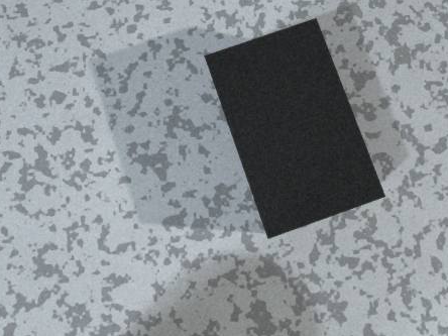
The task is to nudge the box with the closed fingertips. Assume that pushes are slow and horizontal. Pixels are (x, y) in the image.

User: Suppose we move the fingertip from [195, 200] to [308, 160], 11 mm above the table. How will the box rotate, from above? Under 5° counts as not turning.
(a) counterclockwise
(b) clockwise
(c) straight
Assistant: a
